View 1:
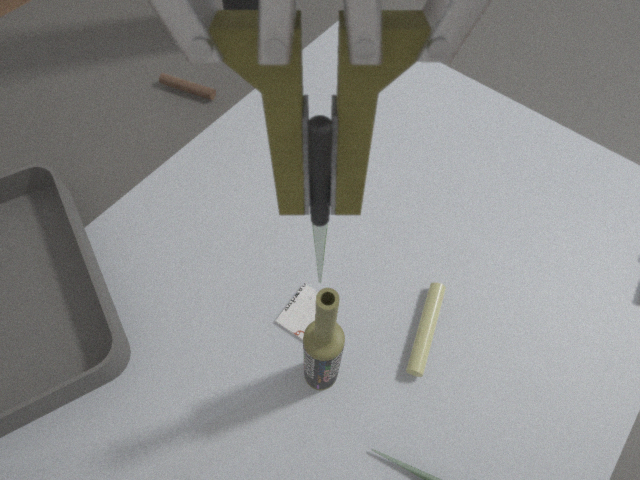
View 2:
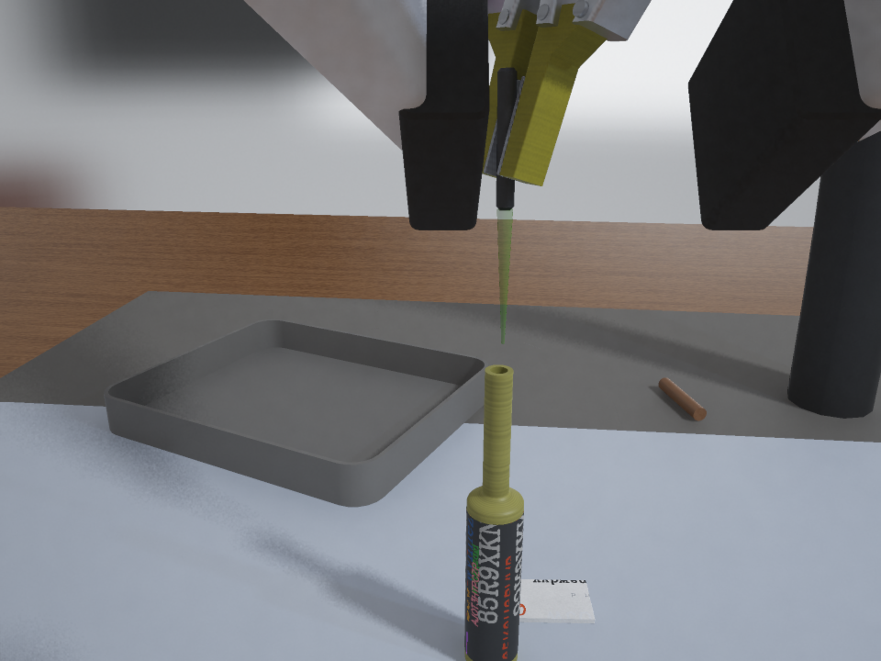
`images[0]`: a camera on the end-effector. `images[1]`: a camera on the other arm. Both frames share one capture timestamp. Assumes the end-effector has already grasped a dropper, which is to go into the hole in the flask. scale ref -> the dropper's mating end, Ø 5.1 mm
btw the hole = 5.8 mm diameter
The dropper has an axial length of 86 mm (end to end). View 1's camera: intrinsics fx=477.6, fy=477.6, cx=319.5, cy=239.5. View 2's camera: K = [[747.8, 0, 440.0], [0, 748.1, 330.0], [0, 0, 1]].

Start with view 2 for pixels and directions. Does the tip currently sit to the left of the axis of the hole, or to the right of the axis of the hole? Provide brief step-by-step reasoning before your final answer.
Tip at (502, 343), hole at (499, 370)
Gap along the axis ≈ 7.5 mm
Pushed straight in, it lands at (502, 364)
Its miss has a component of 3.0 px right
Scale that way ≈ 3.02 px/mm
Offset = 3.0 / 3.02 = 1.0 mm
=> right

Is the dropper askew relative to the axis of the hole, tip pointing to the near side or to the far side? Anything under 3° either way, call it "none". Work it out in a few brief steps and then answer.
Tip at (502, 343)
50 mm back along its center line: (505, 192)
If it were straight, that would be at (507, 192)
The difference has a component of 0.5 px to the far side
At about 0.54 px/mm, that's 0.5 / 0.54 = 0.9 mm
Its top leans asin(0.9 / 50) = 1° that way, so its tip points to the near side
=> none

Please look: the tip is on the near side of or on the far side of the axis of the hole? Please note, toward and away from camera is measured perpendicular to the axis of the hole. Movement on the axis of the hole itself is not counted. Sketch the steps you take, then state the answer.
View 2: tip at (502, 343), hole at (499, 370)
View 1: tip at (319, 281), hole at (327, 298)
Let g be the gap along the axis, d the offset away from view 2's camera, and s the offset to the right in view 2
s ≈ 1.0 mm
In view 2 it looks 8.8 mm out along the axis: 0.92 g + 0.39 d = 8.8
In view 1 it looks -3.6 mm across the axis (right is positive): -0.85 d + 0.53 s = -3.6
Solving: g = 7.5 mm, d = 4.9 mm
=> far side
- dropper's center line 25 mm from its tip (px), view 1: (319, 250)
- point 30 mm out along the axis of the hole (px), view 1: (331, 264)
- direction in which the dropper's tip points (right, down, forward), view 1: [0.00, 0.49, 0.87]
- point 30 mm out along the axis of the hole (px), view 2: (501, 282)
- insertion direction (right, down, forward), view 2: [0.00, 0.94, 0.34]
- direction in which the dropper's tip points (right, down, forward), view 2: [0.01, 0.95, 0.32]
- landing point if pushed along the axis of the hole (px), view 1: (319, 289)
